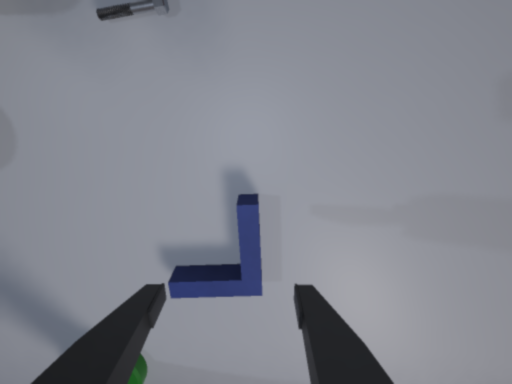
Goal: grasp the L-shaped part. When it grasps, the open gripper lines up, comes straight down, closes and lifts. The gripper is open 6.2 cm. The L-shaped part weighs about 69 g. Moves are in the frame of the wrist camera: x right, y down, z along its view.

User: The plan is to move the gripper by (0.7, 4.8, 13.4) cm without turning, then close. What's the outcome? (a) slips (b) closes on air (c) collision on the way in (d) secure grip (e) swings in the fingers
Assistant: c
